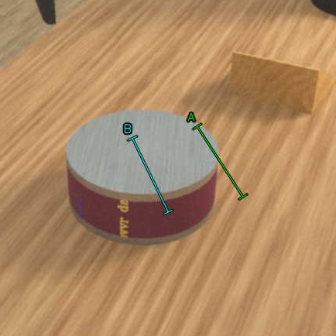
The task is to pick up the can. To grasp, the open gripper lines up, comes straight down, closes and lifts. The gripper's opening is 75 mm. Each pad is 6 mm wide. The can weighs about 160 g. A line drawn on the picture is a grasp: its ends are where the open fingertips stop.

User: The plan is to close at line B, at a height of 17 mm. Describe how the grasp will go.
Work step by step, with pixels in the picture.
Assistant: Open fingertips: (132, 138) and (168, 212)
Way in: a finger hits the can at (164, 187).
Answer: A finger hits the can on the way in.
